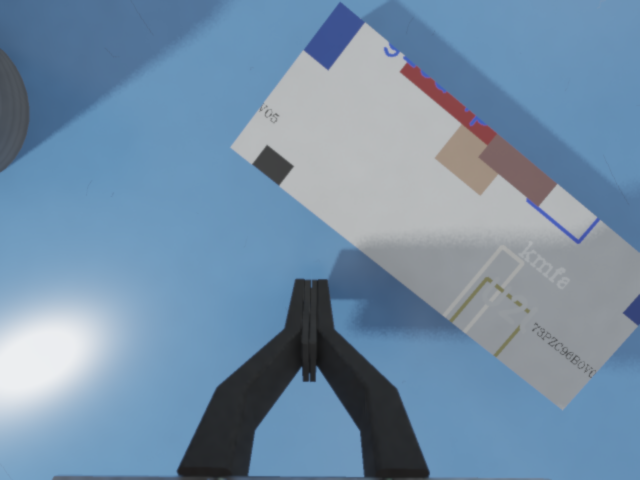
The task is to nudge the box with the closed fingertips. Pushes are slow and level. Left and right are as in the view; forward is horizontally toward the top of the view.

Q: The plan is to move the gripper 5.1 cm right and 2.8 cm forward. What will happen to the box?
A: It slides along with almost no turn.
